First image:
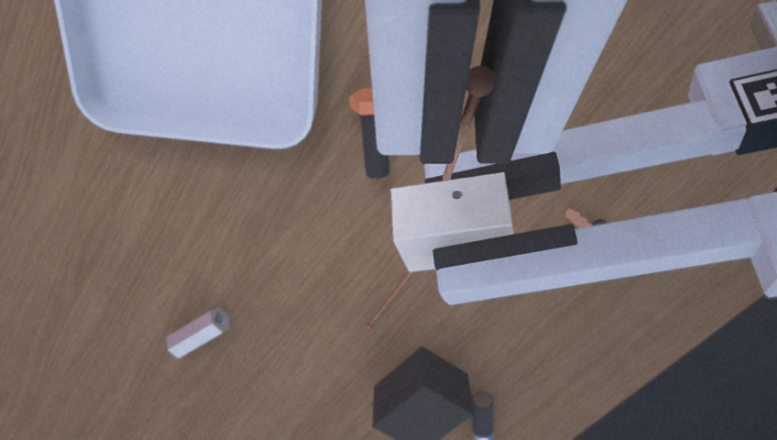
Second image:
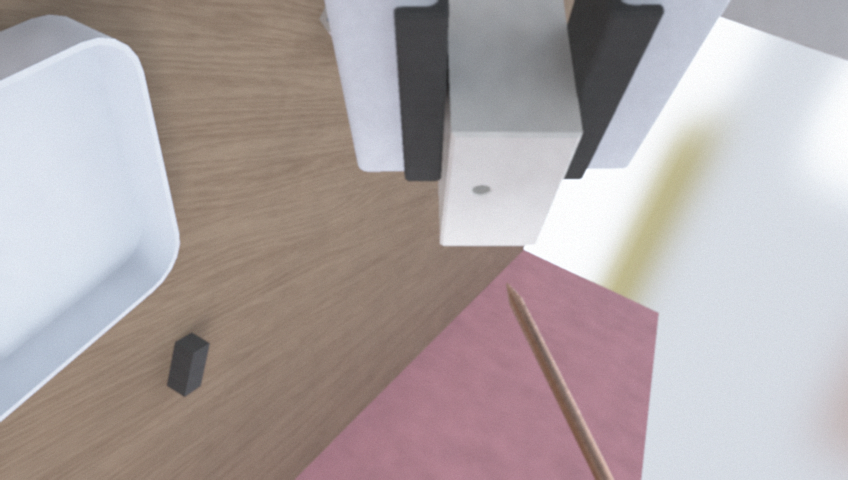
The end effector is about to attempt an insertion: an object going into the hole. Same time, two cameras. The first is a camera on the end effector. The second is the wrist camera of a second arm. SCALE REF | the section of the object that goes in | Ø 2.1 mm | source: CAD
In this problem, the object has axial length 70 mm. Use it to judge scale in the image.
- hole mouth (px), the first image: (456, 194)
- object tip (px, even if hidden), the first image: (445, 180)
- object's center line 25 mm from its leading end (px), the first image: (453, 156)
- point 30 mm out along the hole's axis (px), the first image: (443, 137)
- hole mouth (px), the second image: (481, 190)
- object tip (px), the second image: (506, 283)
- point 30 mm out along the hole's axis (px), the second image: (492, 384)
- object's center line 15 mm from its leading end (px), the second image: (551, 373)
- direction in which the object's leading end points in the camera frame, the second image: [-0.33, -0.76, 0.55]
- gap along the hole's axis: 0.0147 m
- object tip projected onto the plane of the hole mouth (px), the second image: (500, 196)
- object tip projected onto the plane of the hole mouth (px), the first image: (451, 204)
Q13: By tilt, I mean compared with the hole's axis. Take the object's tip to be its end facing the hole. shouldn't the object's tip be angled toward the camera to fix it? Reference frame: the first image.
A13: yes
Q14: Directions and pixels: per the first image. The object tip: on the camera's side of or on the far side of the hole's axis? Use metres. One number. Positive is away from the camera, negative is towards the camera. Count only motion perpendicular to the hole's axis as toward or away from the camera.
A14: -0.0030
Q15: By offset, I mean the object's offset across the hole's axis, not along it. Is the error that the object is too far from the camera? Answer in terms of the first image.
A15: No
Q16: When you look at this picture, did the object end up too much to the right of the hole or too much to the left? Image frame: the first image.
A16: left
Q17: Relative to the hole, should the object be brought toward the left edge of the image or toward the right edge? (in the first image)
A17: It should be brought toward the right edge.
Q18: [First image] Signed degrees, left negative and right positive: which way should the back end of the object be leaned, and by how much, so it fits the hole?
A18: -7.5°
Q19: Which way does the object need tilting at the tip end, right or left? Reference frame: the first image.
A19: Right
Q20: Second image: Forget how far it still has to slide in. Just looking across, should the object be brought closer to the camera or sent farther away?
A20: closer
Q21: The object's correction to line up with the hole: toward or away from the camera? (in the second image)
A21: Toward
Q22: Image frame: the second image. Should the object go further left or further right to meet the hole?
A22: left
